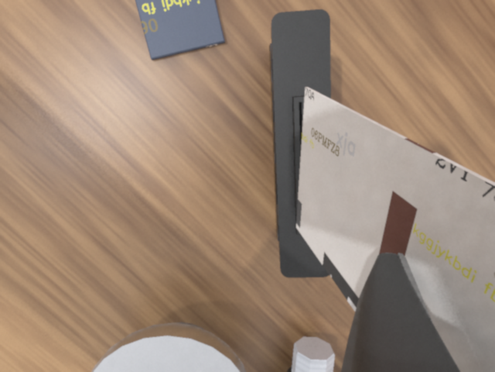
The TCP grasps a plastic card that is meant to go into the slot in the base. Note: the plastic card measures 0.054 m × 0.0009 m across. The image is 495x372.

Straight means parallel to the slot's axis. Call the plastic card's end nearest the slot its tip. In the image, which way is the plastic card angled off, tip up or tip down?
Tip up
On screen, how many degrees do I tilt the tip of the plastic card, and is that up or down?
18°, down
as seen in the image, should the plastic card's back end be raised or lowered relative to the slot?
it should be raised.
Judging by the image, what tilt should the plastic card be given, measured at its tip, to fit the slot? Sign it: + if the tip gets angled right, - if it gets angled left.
20°
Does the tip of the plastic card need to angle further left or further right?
Further right
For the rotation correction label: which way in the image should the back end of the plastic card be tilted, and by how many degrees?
Left, 20°
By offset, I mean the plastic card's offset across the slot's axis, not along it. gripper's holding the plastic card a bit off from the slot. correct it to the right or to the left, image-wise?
to the right
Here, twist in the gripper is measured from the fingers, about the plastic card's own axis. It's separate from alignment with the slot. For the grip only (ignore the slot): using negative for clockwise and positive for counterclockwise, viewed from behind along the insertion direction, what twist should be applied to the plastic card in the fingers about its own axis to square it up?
-5°
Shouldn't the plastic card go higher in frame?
No
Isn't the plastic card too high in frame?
Yes
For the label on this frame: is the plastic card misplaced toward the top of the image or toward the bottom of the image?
Top
